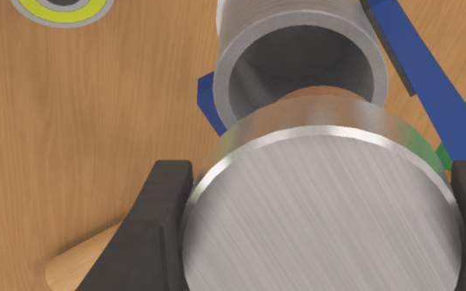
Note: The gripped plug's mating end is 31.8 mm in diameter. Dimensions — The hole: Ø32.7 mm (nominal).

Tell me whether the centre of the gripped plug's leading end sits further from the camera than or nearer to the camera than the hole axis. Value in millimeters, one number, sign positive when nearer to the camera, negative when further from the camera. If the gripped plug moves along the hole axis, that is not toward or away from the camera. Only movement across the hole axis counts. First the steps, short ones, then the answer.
Leading end at (322, 149), hole at (302, 90)
Gap along the axis ≈ 14.3 mm
Pushed straight in, it lands at (316, 110)
Its miss has a component of 21.6 px further from the camera
Scale that way ≈ 3.73 px/mm
Offset = 21.6 / 3.73 = 5.8 mm
Answer: -5.8
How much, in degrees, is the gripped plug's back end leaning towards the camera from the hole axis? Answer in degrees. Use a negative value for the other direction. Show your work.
If it were straight, the gripped plug would be seen about 38° from end-on
It's seen about 29° from end-on
Its back end leans 38 - 29 = 9° nearer to the camera, so its leading end points further from the camera
Answer: 9
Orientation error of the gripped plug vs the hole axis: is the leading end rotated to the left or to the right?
right
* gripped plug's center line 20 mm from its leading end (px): (322, 205)
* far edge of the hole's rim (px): (310, 149)
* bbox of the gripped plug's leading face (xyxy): [253, 86, 390, 208]
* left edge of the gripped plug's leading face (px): (254, 156)
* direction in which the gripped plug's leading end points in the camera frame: [0.00, -0.30, 0.96]
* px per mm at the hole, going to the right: 4.5
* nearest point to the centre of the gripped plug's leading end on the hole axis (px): (306, 128)
